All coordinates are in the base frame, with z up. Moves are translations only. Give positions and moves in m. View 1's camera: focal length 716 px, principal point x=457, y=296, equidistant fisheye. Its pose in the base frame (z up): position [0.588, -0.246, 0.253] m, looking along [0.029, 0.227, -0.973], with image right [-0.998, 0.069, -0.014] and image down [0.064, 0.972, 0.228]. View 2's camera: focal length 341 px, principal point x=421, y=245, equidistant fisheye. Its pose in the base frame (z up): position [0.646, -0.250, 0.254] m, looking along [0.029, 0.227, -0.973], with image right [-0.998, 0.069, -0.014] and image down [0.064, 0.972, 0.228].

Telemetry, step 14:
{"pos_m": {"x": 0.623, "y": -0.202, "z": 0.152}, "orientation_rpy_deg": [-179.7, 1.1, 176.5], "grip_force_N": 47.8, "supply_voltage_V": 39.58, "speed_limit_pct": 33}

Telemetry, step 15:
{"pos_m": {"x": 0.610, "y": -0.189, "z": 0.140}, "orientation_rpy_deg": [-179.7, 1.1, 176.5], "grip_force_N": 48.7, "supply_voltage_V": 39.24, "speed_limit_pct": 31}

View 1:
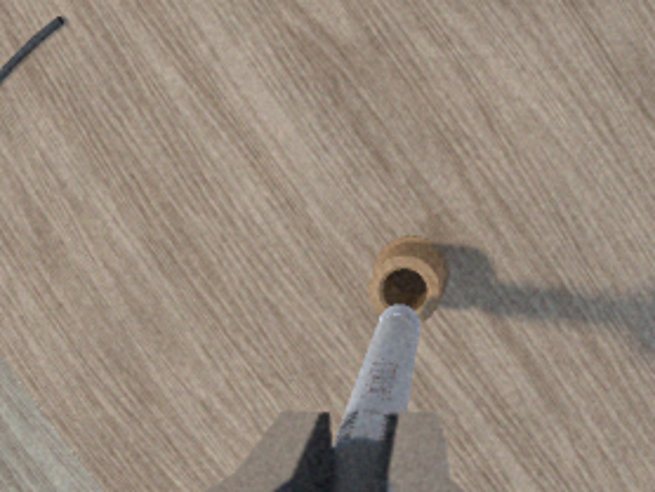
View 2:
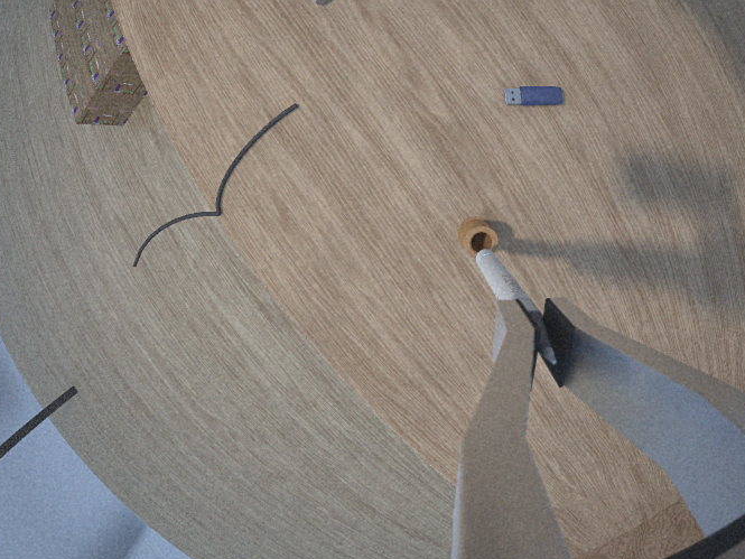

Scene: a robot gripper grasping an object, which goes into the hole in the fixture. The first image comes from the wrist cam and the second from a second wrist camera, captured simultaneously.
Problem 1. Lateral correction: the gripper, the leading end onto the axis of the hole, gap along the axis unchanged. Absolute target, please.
{"x": 0.610, "y": -0.195, "z": 0.140}
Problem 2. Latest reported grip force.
48.7 N
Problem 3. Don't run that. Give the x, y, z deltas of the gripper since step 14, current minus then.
{"x": -0.013, "y": 0.013, "z": -0.012}
